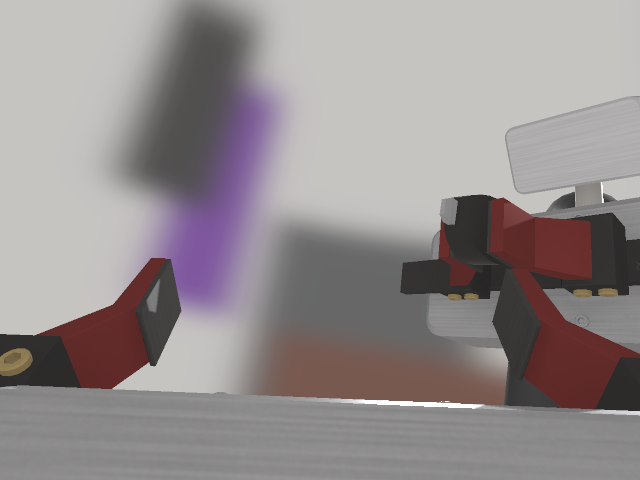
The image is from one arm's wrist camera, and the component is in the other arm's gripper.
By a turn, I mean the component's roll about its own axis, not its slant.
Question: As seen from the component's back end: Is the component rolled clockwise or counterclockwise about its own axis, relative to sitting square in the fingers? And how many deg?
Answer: 5° counterclockwise
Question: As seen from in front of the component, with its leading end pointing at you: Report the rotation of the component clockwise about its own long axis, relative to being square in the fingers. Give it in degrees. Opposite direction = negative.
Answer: 5
